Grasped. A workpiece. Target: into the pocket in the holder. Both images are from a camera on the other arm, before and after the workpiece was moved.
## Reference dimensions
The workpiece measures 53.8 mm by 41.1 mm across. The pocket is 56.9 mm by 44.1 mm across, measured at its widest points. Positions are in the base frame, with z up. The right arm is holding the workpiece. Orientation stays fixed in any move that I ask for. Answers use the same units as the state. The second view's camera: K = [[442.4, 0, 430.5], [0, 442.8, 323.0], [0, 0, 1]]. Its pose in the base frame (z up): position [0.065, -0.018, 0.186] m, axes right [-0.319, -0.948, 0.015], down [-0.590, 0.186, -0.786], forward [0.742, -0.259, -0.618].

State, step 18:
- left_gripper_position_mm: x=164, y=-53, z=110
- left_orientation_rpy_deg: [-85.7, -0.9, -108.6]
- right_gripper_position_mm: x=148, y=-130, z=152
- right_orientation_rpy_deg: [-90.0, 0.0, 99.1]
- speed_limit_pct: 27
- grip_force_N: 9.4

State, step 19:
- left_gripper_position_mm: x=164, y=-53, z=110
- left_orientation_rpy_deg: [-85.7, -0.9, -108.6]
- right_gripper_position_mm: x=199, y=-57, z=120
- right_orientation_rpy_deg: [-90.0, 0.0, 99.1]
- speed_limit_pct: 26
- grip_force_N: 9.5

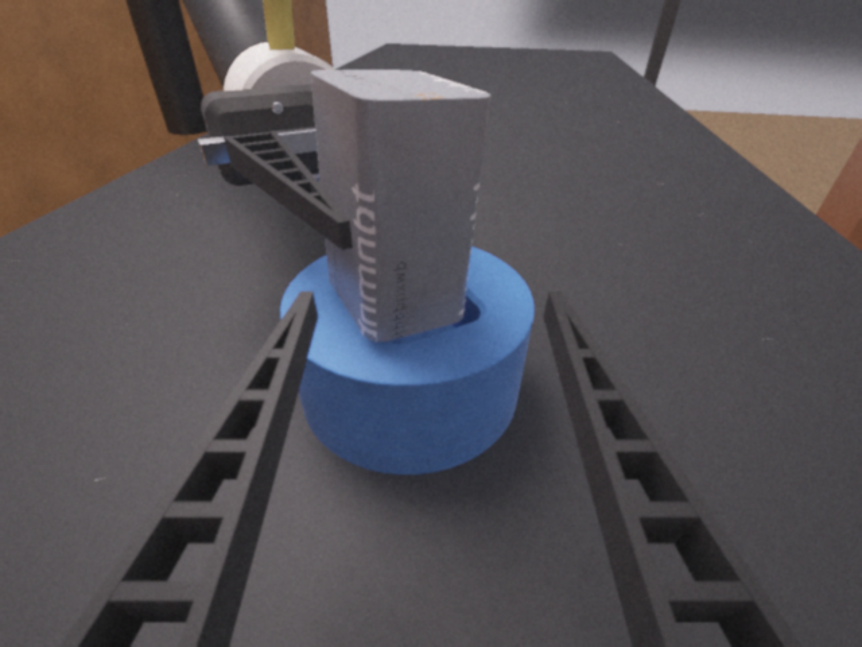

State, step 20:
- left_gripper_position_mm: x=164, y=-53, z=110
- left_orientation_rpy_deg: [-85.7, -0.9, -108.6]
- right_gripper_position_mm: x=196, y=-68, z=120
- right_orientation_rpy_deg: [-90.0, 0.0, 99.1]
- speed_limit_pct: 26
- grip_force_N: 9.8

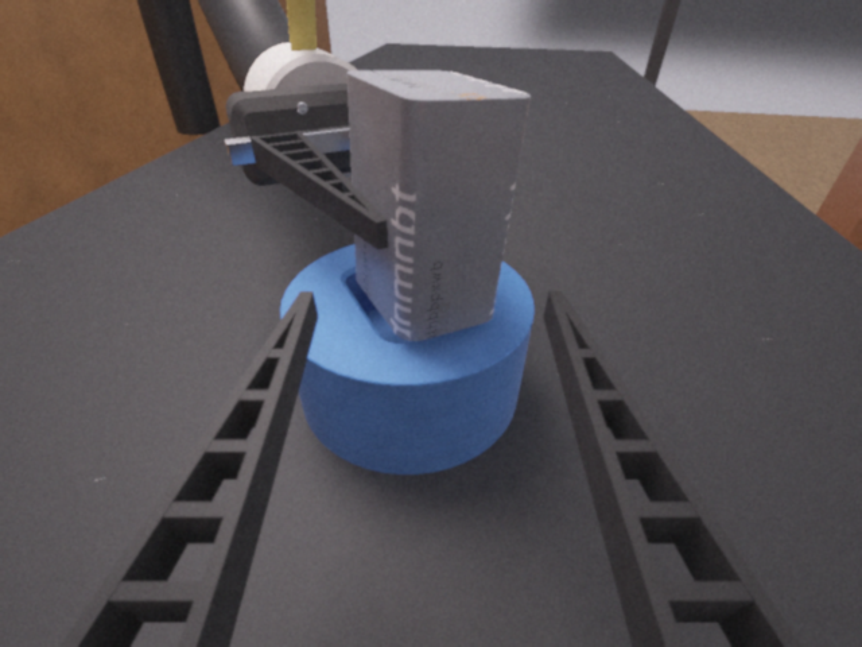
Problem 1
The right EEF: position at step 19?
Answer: x=199, y=-57, z=120
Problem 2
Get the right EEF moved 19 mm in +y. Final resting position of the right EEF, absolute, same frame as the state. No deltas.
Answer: x=196, y=-49, z=120
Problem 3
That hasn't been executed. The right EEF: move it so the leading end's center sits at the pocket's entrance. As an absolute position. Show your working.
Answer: Now at x=196, y=-68, z=120
Move by x=10, y=2, z=-4
x: 196 + 10 = 206
y: -68 + 2 = -66
z: 120 - 4 = 116
Answer: x=206, y=-66, z=116
